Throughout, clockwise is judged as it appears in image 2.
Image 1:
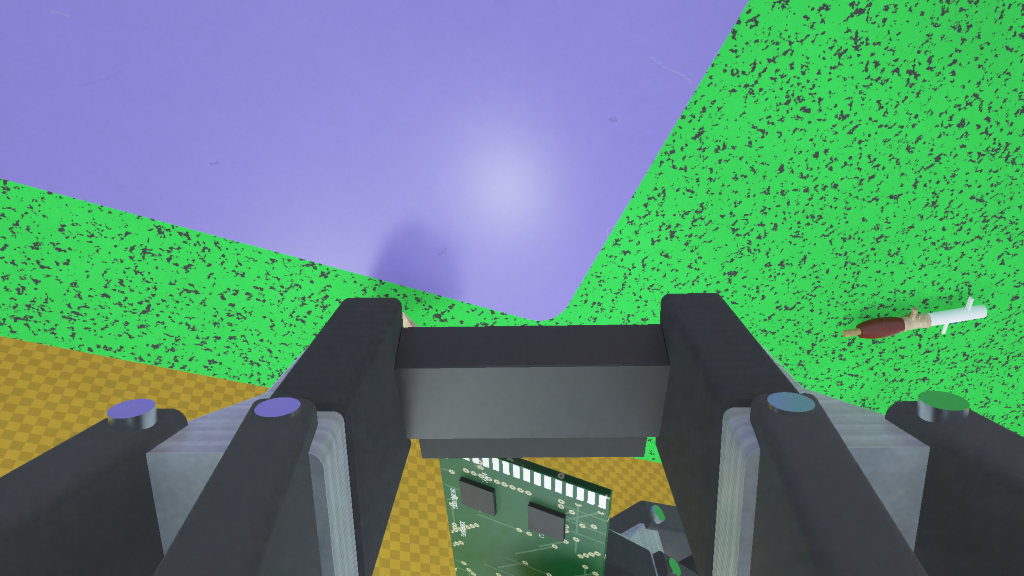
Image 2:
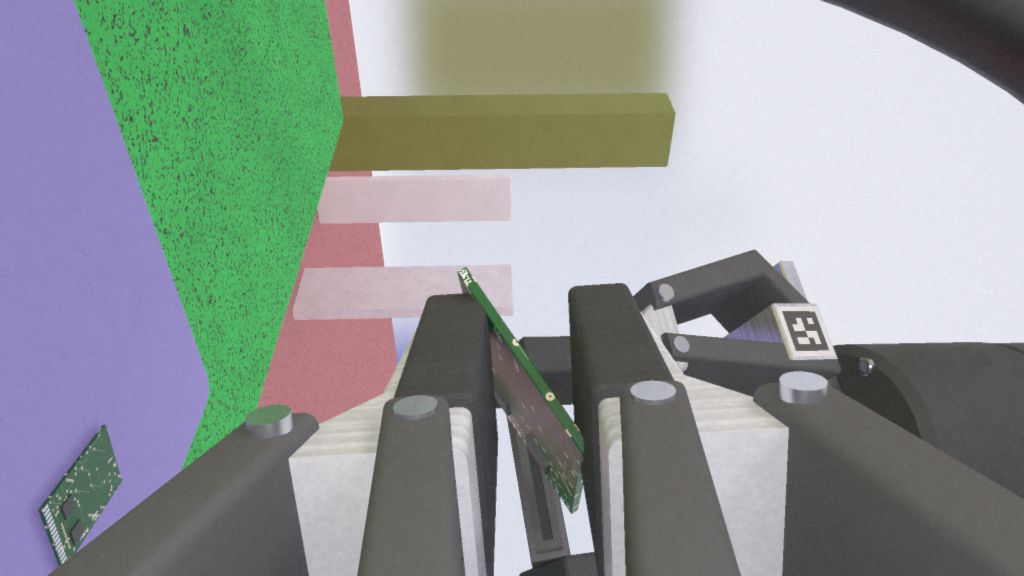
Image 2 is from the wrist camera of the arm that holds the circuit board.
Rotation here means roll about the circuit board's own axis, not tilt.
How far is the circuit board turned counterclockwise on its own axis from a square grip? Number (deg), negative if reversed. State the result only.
30
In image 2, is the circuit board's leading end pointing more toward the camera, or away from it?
away
